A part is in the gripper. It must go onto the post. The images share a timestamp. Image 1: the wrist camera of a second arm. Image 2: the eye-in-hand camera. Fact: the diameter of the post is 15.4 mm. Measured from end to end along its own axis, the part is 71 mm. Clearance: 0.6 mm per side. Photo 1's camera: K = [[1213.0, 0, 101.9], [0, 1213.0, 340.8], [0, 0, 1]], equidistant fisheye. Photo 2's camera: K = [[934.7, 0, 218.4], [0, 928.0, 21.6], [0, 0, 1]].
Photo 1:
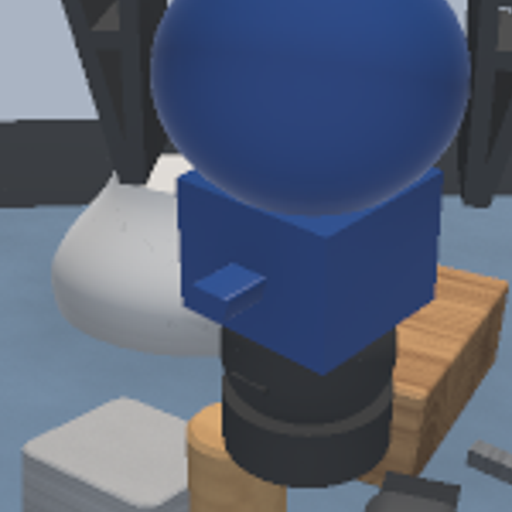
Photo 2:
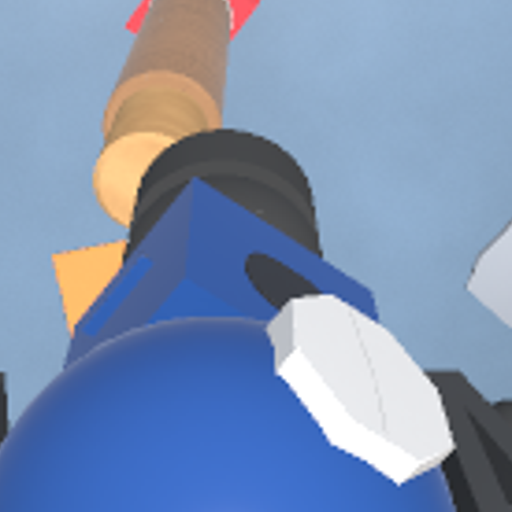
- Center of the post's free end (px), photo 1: (236, 424)
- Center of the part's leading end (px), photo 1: (306, 435)
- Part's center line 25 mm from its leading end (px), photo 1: (309, 289)
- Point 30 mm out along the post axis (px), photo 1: (230, 244)
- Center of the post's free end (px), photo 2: (146, 186)
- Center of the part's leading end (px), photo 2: (224, 209)
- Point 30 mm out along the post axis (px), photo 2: (116, 306)
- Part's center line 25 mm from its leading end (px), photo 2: (221, 319)
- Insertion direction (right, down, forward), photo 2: [0.04, -0.27, 0.96]
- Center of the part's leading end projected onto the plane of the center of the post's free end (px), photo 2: (224, 206)
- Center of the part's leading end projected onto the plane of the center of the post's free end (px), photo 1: (306, 439)

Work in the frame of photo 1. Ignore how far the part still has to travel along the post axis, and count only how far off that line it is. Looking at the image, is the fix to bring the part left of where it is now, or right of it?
The fix is to bring it left.

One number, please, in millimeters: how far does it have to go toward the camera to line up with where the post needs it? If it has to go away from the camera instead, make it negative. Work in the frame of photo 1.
-4.1 mm

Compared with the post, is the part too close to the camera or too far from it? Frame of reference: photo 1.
Too close

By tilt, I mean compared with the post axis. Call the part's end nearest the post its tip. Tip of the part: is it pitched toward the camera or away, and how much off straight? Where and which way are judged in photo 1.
Away, 3°
